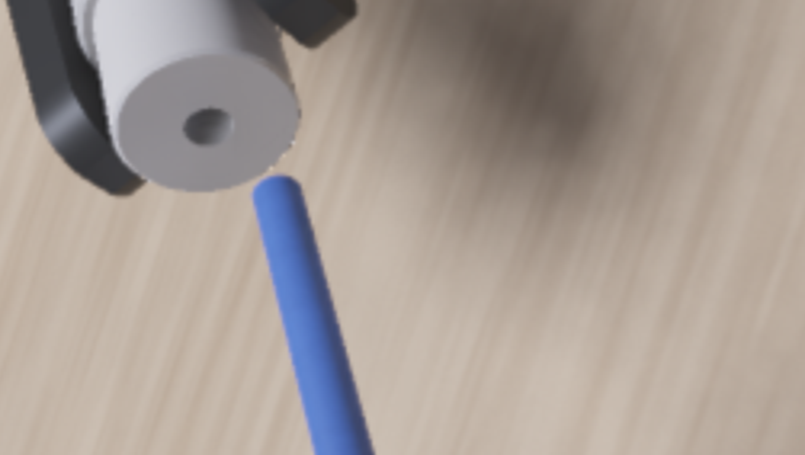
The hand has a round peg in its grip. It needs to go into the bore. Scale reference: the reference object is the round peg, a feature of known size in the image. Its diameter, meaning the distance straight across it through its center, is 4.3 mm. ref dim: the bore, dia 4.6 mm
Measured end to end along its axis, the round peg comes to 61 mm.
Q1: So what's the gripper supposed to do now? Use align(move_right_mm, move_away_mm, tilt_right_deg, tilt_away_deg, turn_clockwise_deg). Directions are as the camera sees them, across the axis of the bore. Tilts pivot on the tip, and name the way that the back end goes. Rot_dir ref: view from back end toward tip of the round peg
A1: align(-4.3, 2.4, 1, 1, 0)

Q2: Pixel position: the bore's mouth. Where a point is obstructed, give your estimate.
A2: (208, 127)

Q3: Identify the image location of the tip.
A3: (277, 193)

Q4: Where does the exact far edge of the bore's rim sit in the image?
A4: (214, 145)

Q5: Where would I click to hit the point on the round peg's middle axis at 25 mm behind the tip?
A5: (340, 437)

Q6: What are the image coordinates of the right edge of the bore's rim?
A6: (233, 122)

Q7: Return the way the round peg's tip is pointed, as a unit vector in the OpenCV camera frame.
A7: [-0.26, -0.81, 0.53]

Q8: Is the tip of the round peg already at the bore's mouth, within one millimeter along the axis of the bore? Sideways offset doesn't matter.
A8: No

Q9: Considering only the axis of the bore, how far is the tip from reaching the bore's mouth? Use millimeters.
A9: 12.0 mm

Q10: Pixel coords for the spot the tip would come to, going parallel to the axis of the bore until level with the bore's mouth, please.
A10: (250, 97)

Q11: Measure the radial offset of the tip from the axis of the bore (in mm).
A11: 4.9 mm
